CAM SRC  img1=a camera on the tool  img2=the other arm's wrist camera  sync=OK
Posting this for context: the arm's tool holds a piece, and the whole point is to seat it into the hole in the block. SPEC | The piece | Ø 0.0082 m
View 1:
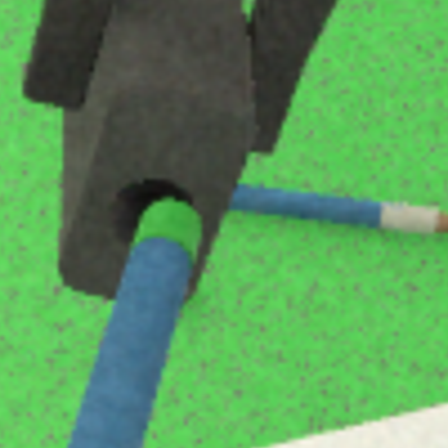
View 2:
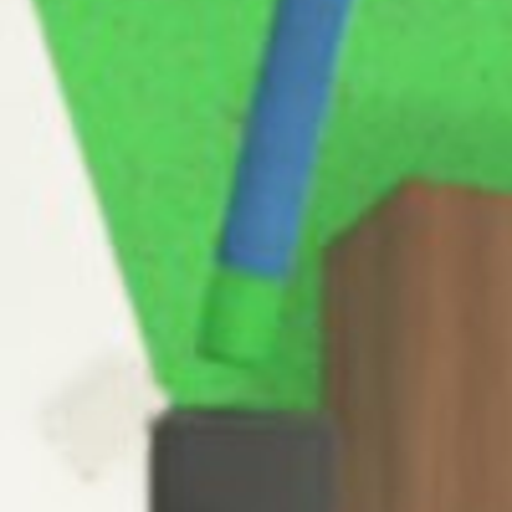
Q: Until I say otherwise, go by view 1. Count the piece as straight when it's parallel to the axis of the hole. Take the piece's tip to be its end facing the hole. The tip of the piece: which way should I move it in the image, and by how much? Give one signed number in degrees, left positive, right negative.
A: 9.7°
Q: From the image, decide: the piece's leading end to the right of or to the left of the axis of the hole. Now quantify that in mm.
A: 2.7 mm right
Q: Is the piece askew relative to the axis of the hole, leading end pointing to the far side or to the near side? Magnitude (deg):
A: 4.7° to the far side
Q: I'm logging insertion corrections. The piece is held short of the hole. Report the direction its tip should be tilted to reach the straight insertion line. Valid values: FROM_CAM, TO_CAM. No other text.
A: TO_CAM
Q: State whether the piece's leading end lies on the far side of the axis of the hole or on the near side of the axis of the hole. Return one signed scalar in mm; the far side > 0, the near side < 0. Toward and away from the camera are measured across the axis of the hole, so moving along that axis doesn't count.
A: -2.7
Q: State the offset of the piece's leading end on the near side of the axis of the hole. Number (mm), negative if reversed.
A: 2.7
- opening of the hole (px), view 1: [152, 216]
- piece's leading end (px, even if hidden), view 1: [172, 223]
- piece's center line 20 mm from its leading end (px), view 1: [148, 302]
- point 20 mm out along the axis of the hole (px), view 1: [154, 303]
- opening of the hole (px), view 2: [239, 413]
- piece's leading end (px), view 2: [226, 363]
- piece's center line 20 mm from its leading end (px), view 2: [266, 192]
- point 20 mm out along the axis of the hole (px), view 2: [245, 242]
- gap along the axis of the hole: 6.0 mm
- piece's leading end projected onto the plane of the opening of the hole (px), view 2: [225, 415]
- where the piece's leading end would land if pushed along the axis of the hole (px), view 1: [171, 198]
